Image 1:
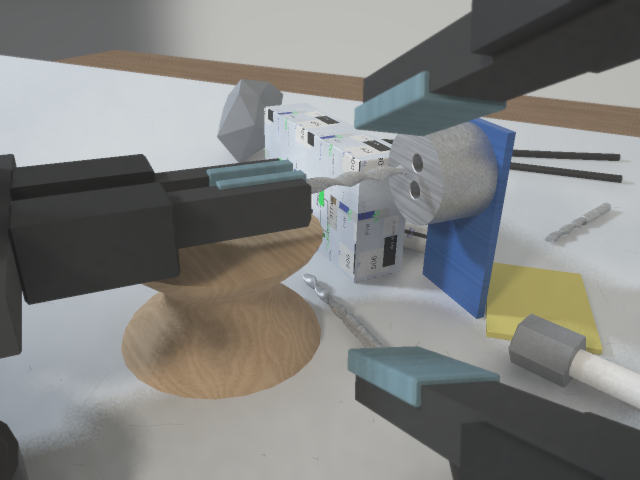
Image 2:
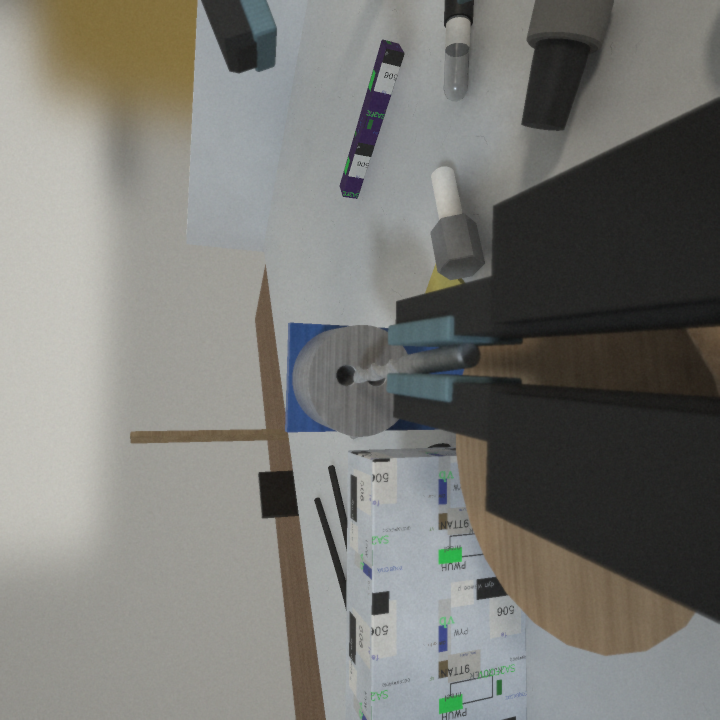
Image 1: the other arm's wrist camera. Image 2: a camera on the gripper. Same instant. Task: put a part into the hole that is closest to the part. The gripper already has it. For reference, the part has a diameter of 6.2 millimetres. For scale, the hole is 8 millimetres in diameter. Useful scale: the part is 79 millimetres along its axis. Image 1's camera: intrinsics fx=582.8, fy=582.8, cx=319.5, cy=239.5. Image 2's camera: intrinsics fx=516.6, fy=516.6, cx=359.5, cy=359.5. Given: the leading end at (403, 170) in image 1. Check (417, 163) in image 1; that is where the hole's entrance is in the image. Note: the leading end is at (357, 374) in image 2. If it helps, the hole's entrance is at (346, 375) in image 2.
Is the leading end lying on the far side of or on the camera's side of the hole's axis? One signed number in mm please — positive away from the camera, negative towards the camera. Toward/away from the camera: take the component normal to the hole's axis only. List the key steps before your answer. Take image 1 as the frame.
Image 1: leading end at (403, 170), hole at (417, 163)
Image 2: leading end at (357, 374), hole at (346, 375)
Let g be the gap along the axis, d the offset away from image 1's camera, and s the offset downward in image 1
s ≈ 1.9 mm
In image 1 it looks 6.2 mm out along the axis: 0.84 g + 0.54 d = 6.2
In image 2 it looks -0.6 mm across the axis (down is positive): 0.9 d - 0.44 s = -0.6
Solving: g = 7.2 mm, d = 0.3 mm
So: 0.3
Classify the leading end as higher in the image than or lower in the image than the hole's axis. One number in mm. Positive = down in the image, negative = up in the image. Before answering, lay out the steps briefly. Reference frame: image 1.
Leading end at (403, 170), hole at (417, 163)
Gap along the axis ≈ 7.2 mm
Pushed straight in, it lands at (417, 168)
Its miss has a component of 4.4 px down in the image
Scale that way ≈ 2.31 px/mm
Offset = 4.4 / 2.31 = 1.9 mm
So: 1.9
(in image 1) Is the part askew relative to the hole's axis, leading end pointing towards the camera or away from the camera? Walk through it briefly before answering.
Leading end at (403, 170)
30 mm back along its center line: (343, 180)
If it were straight, that would be at (340, 178)
The difference has a component of 2.6 px towards the camera
At about 1.05 px/mm, that's 2.6 / 1.05 = 2.5 mm
Its tail end leans asin(2.5 / 30) = 5° that way, so its leading end points away from the camera
So: away
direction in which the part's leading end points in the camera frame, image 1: [0.87, -0.19, 0.45]
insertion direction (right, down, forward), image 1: [0.91, -0.17, 0.38]
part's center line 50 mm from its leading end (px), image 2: (415, 364)
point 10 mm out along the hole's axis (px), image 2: (355, 376)
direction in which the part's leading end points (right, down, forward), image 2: [-0.33, 0.09, 0.94]
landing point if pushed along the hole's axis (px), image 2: (351, 374)
